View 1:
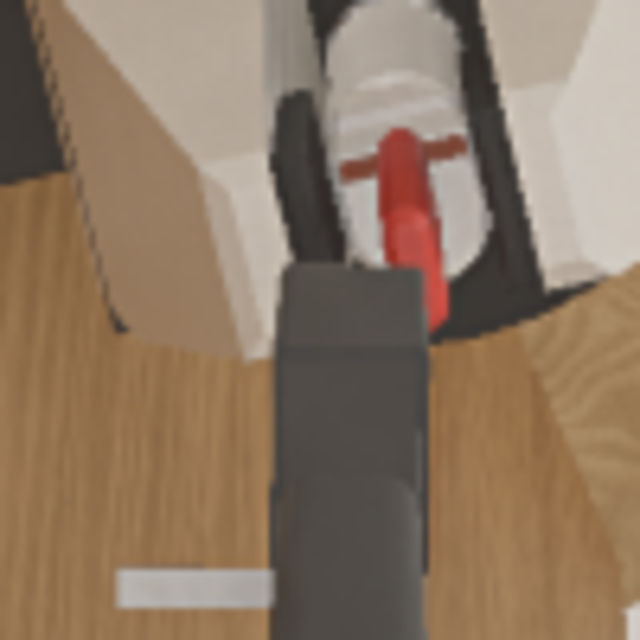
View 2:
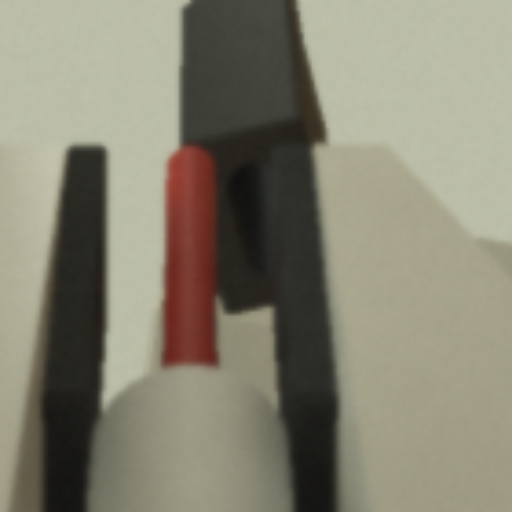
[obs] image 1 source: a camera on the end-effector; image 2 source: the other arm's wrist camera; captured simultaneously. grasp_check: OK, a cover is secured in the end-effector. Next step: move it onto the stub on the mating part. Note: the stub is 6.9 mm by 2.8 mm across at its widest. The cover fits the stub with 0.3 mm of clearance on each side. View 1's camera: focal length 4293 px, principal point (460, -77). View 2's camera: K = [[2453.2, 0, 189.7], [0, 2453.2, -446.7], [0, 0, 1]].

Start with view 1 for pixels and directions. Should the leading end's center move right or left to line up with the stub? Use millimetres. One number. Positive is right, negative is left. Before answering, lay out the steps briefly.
Leading end at (351, 371), stub at (414, 272)
Gap along the axis ≈ 4.2 mm
Pushed straight on, it lands at (351, 355)
Its miss has a component of 63.2 px left
Scale that way ≈ 18.41 px/mm
Offset = 63.2 / 18.41 = 3.4 mm
Final answer: 3.4

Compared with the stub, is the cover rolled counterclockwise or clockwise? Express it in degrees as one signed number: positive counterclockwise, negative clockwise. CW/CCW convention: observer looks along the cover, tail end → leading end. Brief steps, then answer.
Across its leading end, its midline runs from (279, 371) to (423, 372)
Matched to the stub, that would run from (280, 388) to (421, 355)
So it's rolled about 14° clockwise
Final answer: -14

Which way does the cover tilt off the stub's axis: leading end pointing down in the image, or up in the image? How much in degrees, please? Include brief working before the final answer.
Leading end at (351, 371)
30 mm back along its center line: (349, 510)
If it were straight, that would be at (349, 510)
The difference has a component of 0.0 px up in the image
At about 21.06 px/mm, that's 0.0 / 21.06 = 0.0 mm
Its tail end leans asin(0.0 / 30) = 0° that way
Final answer: 0°

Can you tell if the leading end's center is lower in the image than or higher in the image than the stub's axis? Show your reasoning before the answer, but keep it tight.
Leading end at (351, 371), stub at (414, 272)
Gap along the axis ≈ 4.2 mm
Pushed straight on, it lands at (351, 355)
Its miss has a component of 83.1 px down in the image
Scale that way ≈ 18.11 px/mm
Offset = 83.1 / 18.11 = 4.6 mm
Final answer: lower
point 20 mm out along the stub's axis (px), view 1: (419, 349)
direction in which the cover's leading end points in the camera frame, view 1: [-0.02, -0.11, 0.99]
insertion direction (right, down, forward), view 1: [-0.02, -0.11, 0.99]
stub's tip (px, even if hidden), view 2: (190, 195)
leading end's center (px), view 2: (263, 219)
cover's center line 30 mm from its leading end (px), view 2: (250, 20)
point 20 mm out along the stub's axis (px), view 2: (190, 53)
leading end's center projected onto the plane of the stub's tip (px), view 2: (265, 253)

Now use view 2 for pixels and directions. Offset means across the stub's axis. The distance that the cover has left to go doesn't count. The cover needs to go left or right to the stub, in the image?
Left

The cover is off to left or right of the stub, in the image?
Right
